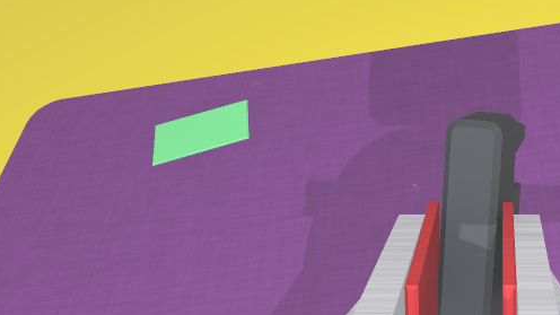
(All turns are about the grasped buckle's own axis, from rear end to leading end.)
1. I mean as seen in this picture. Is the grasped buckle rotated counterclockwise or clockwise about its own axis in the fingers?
clockwise
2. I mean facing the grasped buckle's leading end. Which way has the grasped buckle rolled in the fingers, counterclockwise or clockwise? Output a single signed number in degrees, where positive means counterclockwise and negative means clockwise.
+4
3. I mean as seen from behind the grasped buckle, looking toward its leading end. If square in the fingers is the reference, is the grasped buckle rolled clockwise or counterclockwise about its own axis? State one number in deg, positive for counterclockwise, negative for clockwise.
-4
